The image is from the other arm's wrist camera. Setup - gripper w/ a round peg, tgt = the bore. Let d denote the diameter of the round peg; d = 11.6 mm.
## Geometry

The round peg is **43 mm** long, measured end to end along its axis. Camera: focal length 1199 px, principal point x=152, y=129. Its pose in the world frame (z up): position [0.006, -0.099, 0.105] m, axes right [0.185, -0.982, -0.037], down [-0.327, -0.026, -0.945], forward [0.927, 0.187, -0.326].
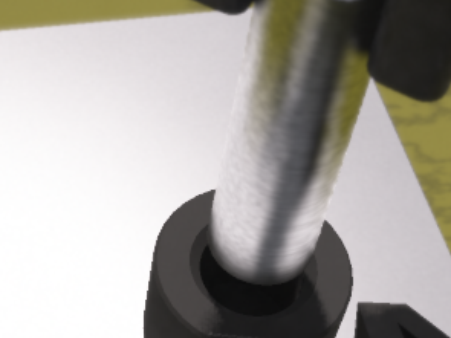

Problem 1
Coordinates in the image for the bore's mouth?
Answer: x=253, y=264

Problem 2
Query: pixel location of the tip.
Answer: x=259, y=244

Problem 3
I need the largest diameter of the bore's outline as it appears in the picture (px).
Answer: 107 px

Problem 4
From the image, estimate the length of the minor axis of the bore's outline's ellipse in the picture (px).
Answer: 87 px

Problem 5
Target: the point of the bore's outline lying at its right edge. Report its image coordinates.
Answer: x=305, y=279

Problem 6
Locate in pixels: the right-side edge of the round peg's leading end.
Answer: x=302, y=256

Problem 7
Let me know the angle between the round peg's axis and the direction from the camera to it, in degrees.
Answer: 35.8 degrees

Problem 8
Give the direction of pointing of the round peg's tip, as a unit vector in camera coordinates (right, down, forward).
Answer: [-0.08, 0.64, 0.76]

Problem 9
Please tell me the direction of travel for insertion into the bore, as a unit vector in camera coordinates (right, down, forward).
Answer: [-0.09, 0.64, 0.76]

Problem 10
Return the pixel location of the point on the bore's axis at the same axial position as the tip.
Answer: x=259, y=244

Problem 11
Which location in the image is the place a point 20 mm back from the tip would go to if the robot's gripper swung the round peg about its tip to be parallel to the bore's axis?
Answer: x=291, y=125

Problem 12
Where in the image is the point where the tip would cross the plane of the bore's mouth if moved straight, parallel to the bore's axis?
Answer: x=253, y=264

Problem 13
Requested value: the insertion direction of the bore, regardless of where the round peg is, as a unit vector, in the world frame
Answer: [0.48, 0.21, -0.85]

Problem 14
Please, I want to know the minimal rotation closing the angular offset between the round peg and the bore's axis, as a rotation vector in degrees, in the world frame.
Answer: [0, 0, 0]

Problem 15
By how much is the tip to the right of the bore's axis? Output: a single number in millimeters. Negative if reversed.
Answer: 0.0

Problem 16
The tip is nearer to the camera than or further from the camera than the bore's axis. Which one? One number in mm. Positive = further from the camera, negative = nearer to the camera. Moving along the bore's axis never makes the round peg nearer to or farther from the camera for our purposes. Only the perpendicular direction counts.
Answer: 0.0

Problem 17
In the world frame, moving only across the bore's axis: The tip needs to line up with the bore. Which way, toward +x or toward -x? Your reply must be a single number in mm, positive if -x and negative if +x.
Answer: 0.0
